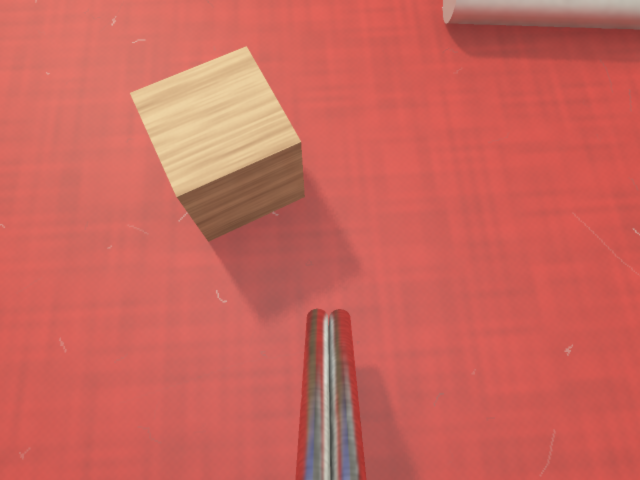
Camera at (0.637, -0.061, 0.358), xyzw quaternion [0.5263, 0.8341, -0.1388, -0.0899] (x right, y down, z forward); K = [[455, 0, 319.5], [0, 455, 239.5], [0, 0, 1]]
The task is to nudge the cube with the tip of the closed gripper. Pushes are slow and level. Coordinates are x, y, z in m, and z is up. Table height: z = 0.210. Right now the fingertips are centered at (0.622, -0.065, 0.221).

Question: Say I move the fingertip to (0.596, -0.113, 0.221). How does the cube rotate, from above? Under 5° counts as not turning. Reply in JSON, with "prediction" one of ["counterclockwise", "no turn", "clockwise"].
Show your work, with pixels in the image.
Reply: The push goes from (327, 342) to (228, 204).
In the image, it goes mostly up.
The center of mass is at (226, 150). Projected to the push's height, it's at (230, 161).
The push's line passes left of the center of mass.
Pushing up, left of the center of mass, turns it clockwise.
Answer: {"prediction": "clockwise"}
